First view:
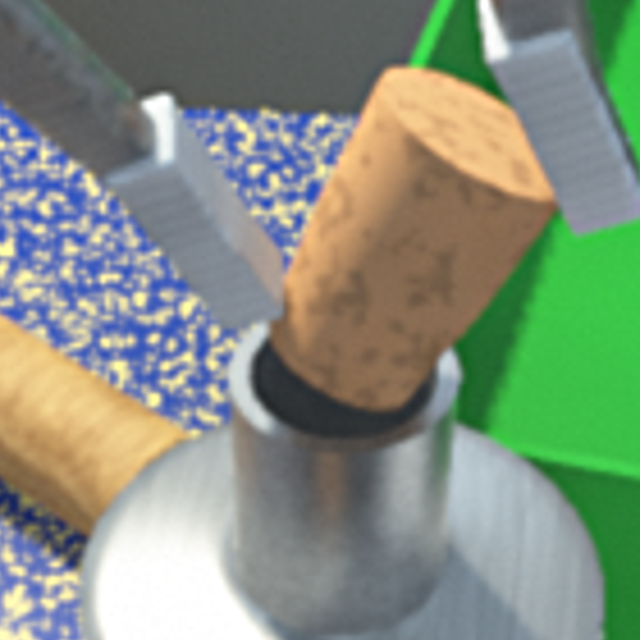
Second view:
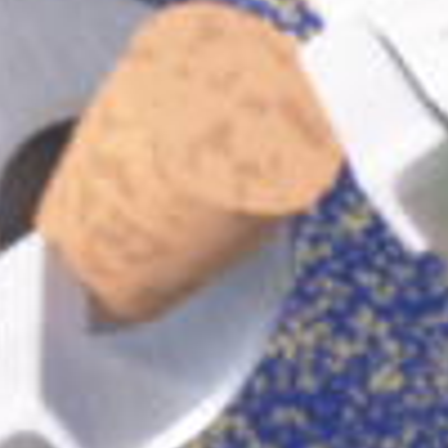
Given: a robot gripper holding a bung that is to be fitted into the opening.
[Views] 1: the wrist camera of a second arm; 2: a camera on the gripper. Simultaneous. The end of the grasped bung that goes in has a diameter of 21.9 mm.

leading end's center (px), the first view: [338, 356]
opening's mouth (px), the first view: [343, 373]
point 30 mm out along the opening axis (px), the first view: [348, 164]
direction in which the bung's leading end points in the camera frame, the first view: [-0.42, 0.70, 0.58]
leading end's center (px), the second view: [112, 246]
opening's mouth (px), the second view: [88, 214]
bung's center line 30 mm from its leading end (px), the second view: [232, 106]
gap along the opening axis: 6.2 mm
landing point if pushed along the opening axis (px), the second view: [104, 246]
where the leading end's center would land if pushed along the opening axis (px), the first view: [337, 396]
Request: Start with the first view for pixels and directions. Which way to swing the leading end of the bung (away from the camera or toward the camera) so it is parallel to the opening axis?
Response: away
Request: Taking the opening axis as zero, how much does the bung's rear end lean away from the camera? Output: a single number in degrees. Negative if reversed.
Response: 12.3
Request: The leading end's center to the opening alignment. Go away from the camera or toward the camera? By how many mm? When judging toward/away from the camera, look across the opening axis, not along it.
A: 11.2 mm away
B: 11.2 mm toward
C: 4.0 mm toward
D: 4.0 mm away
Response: D
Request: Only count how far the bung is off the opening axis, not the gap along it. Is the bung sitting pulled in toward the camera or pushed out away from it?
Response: Pulled in toward the camera, 4.0 mm.
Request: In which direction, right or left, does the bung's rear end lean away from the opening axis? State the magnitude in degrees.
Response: right, 27.5°
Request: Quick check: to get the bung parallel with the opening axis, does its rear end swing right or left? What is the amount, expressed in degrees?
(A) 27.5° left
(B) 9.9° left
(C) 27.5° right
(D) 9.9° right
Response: A
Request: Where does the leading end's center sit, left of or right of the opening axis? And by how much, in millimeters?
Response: left, 0.6 mm
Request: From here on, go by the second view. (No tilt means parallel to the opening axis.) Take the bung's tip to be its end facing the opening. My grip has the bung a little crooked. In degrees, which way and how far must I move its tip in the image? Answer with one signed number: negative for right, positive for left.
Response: -15.1°
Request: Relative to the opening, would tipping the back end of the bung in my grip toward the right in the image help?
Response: No
